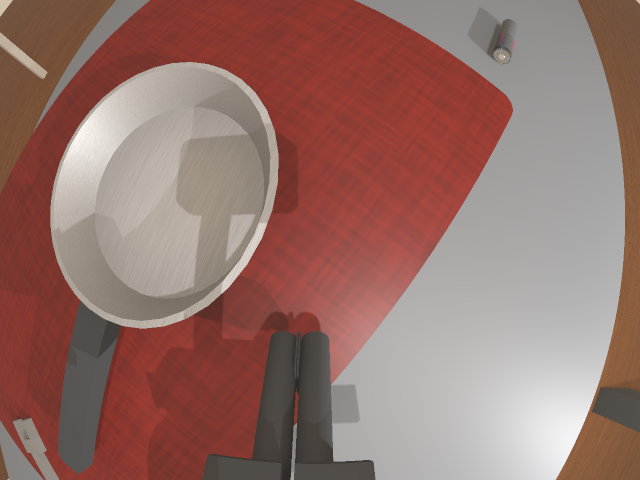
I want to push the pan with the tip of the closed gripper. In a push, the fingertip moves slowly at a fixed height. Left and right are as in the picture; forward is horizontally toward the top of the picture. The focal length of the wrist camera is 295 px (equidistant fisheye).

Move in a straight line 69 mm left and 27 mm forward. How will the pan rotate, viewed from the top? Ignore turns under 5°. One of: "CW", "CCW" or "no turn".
CW
